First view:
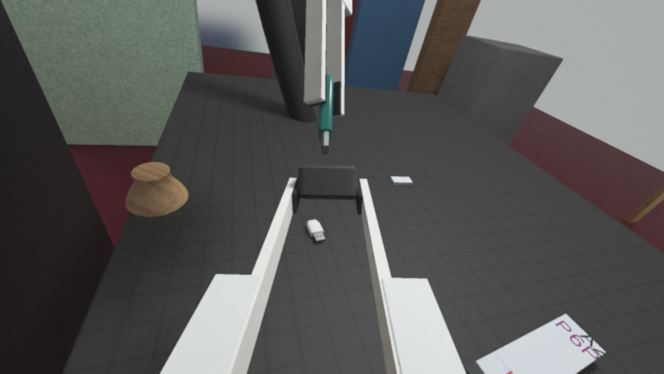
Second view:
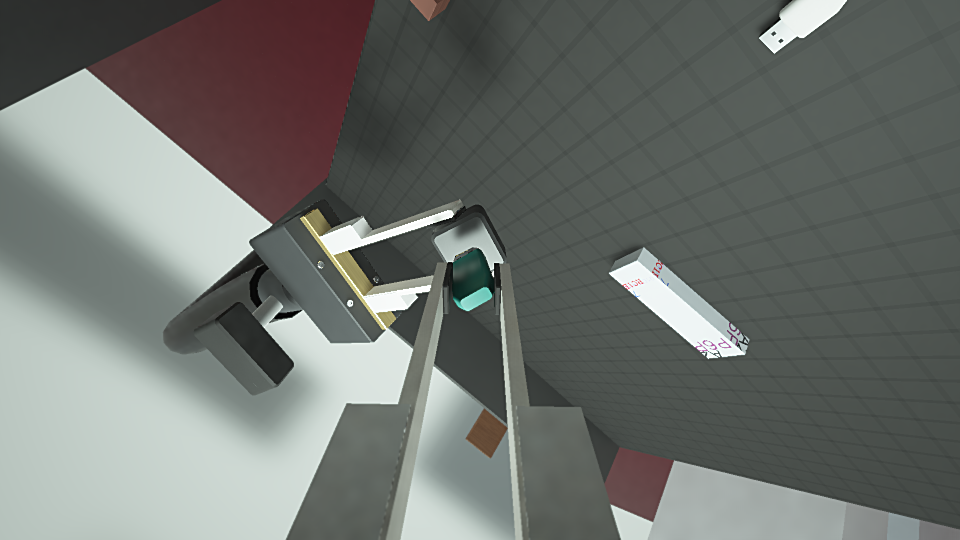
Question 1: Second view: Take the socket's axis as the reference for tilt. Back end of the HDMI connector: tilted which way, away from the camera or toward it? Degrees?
Toward the camera, 4°

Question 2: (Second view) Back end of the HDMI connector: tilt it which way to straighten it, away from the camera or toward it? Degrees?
Away from the camera, 4°

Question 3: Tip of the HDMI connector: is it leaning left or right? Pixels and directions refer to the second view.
Left.

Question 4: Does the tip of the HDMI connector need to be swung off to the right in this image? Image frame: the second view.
Yes.

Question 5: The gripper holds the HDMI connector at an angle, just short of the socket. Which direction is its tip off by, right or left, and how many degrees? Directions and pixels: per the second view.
Left, 6 degrees

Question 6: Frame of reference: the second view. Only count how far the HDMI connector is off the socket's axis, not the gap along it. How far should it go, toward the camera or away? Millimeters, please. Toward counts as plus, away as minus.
-5 mm
